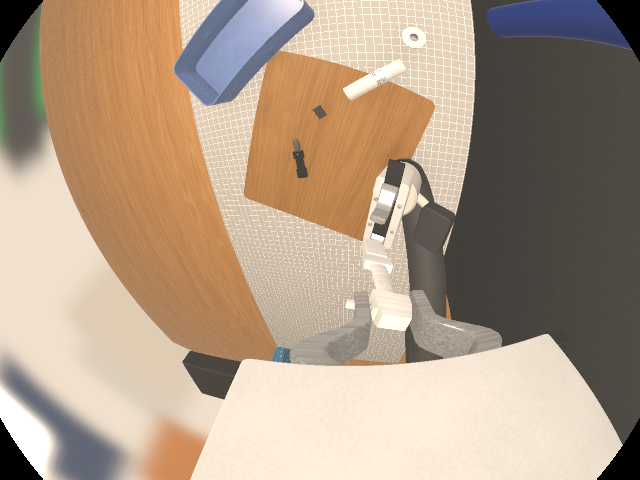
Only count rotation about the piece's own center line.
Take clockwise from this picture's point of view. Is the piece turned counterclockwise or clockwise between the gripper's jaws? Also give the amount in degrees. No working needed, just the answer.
clockwise, 14°

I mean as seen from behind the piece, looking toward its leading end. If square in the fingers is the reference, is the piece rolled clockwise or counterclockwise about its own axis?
clockwise

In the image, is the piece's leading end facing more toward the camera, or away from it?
away

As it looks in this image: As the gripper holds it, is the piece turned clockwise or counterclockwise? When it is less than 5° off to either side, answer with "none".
clockwise
